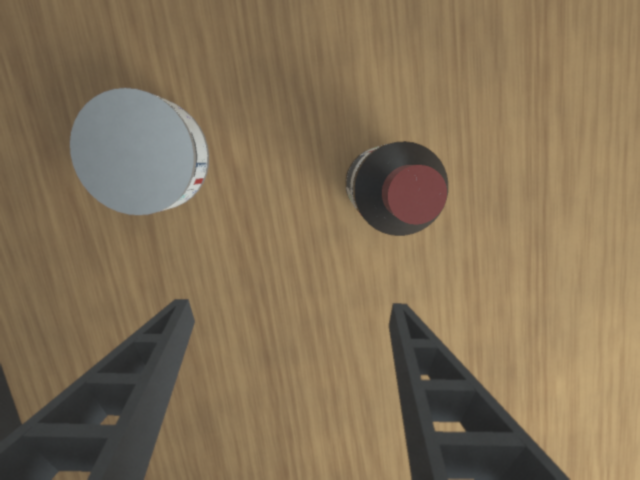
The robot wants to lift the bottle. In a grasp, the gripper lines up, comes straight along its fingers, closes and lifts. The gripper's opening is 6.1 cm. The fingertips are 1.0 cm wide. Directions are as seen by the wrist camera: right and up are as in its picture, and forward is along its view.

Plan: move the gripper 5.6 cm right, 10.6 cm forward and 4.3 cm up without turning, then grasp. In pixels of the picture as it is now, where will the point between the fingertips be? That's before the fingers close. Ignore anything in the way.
(398, 206)

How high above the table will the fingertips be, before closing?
7.3 cm

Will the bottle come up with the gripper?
Yes

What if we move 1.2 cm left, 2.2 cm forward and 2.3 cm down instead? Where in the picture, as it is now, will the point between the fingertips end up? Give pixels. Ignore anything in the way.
(262, 361)

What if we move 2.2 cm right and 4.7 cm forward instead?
(349, 290)

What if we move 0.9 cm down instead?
(291, 342)

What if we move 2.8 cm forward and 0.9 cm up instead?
(297, 273)

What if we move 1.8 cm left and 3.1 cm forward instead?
(253, 296)

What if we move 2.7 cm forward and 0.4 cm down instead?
(296, 307)

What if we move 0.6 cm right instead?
(312, 312)

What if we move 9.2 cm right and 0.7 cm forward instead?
(572, 308)
